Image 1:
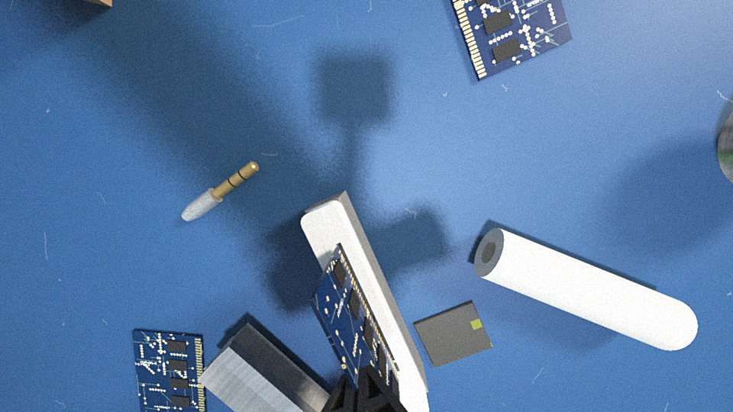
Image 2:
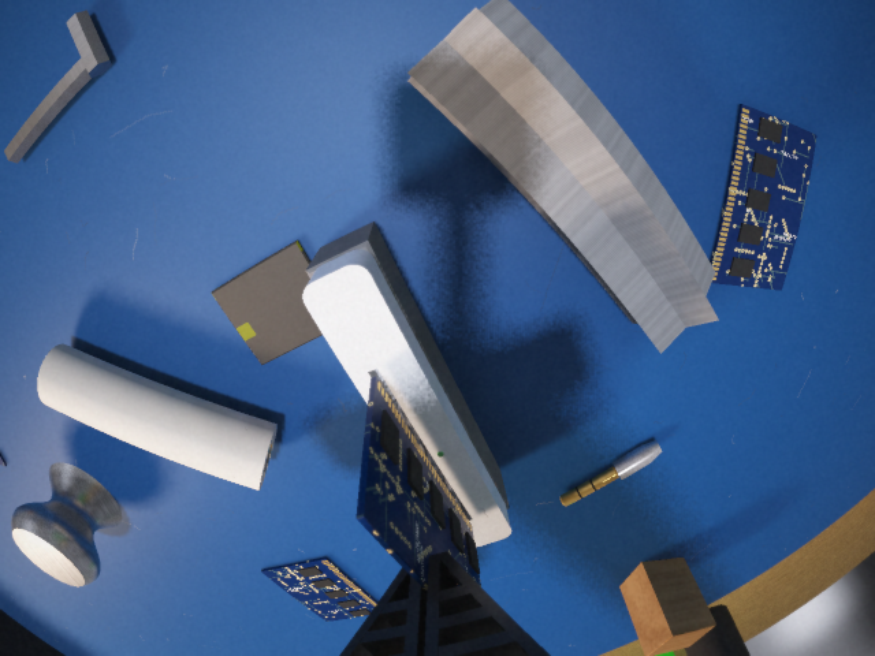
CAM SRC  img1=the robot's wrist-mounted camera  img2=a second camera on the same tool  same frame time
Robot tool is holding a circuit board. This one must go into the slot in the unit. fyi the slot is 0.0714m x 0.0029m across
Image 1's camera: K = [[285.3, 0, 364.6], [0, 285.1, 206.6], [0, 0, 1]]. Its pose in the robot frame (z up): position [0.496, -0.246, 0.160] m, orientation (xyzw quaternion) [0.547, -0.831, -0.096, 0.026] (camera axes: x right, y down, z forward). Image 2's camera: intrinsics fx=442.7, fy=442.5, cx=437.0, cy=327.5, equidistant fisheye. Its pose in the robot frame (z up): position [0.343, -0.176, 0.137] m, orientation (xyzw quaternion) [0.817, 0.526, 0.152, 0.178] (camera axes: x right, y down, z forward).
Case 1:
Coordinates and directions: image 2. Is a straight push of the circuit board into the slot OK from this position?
Yes. It's lined up and straight, so push it straight in.
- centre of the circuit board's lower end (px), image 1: [368, 313]
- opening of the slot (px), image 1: [368, 310]
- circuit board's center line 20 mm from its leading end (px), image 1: [365, 341]
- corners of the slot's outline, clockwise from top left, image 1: [334, 244], [340, 242], [400, 370], [394, 372]
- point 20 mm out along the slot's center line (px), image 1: [366, 337]
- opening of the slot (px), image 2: [427, 458]
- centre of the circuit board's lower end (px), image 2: [428, 463]
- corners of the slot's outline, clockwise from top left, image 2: [367, 372], [377, 368], [472, 519], [465, 521]
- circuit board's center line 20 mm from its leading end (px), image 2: [432, 514]
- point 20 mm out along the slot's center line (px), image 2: [430, 507]
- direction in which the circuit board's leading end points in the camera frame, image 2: [-0.06, -0.45, 0.89]
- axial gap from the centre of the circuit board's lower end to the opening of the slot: 2.5 mm
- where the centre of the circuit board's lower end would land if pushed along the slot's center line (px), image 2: [428, 457]
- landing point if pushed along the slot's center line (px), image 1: [368, 310]
